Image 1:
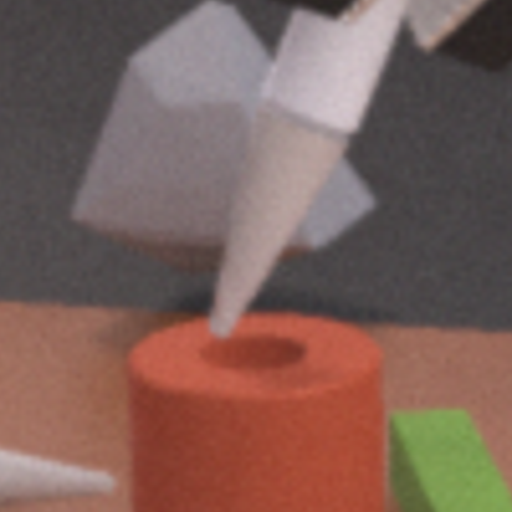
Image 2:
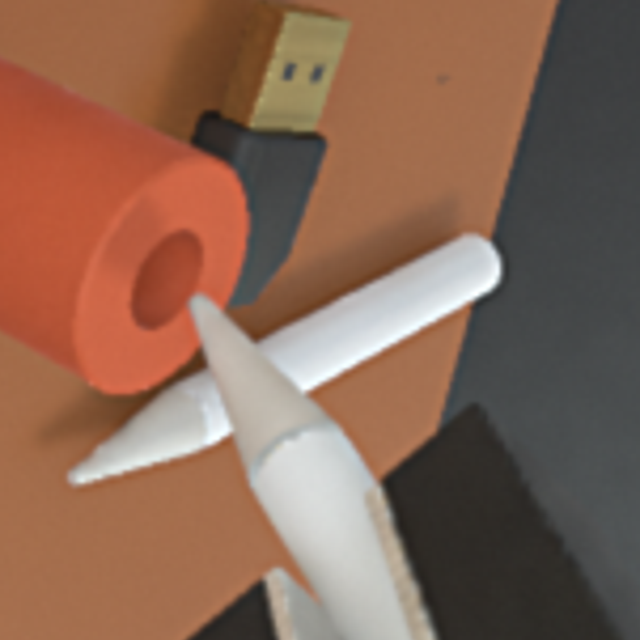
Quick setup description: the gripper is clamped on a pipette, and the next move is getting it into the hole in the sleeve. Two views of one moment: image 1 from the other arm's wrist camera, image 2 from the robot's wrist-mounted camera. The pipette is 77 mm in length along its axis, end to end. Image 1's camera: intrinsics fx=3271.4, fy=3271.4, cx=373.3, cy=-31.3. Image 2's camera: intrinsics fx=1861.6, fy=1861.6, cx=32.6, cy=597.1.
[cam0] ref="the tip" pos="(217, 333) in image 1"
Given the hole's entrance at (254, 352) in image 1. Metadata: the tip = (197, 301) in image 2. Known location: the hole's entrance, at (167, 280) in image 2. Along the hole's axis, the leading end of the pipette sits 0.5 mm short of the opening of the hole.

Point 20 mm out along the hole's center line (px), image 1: (246, 100)
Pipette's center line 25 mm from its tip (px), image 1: (339, 37)
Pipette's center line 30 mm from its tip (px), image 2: (373, 582)
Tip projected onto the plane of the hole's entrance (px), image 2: (192, 298)
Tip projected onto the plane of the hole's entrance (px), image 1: (218, 339)
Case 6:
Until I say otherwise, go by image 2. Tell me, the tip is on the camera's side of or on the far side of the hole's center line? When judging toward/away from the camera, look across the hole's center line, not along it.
Far side
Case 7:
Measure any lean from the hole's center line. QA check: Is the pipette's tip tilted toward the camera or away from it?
The tip is tilted 11° away from the camera.
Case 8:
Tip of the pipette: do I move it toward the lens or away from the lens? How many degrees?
Toward the lens, 11°
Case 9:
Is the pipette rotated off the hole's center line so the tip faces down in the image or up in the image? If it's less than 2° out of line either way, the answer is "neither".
Up
